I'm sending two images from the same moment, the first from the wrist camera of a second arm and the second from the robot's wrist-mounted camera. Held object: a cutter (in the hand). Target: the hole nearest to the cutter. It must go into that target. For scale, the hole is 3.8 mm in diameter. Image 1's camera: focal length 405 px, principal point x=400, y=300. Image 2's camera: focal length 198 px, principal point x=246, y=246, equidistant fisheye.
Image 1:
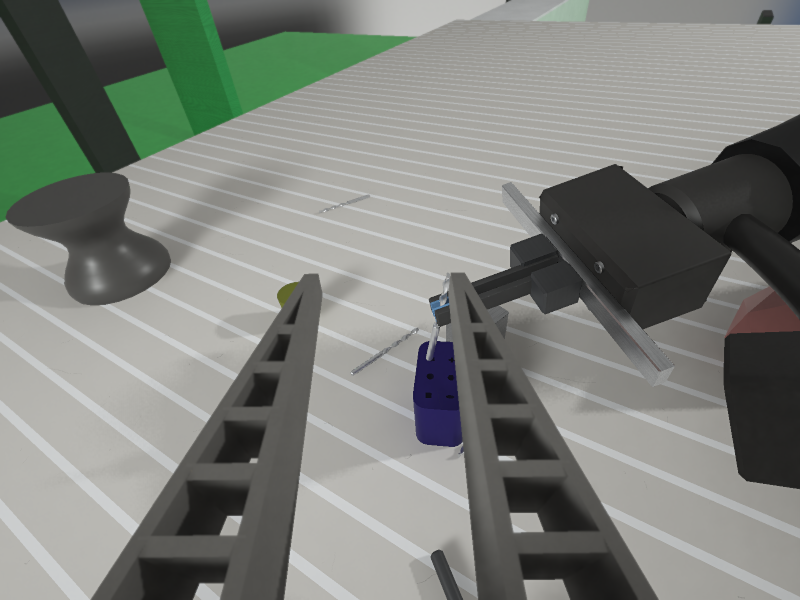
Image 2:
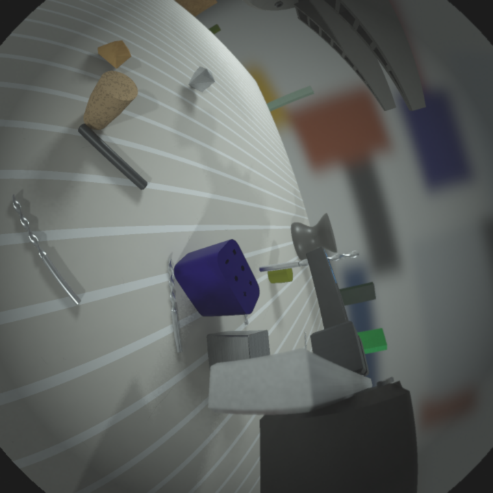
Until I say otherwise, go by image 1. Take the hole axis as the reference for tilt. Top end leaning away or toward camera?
toward

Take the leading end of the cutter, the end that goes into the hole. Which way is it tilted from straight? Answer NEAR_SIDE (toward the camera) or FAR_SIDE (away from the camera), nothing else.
FAR_SIDE

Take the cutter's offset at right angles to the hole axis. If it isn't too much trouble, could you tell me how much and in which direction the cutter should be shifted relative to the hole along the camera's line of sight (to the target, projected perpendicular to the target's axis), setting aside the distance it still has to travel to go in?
4 mm toward the camera

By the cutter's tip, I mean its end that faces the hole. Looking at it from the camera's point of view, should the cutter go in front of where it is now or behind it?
front

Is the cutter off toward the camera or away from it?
away

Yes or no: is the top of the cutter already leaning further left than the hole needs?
no

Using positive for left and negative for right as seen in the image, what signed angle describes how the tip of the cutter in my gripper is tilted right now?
9°

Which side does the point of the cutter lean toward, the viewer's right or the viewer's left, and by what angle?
The viewer's left, 9°
